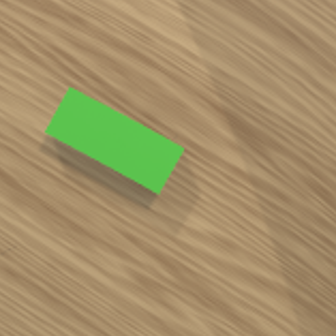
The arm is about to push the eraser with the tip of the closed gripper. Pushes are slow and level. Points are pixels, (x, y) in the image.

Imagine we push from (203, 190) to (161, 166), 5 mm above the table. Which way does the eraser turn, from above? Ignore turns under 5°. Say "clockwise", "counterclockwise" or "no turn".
no turn
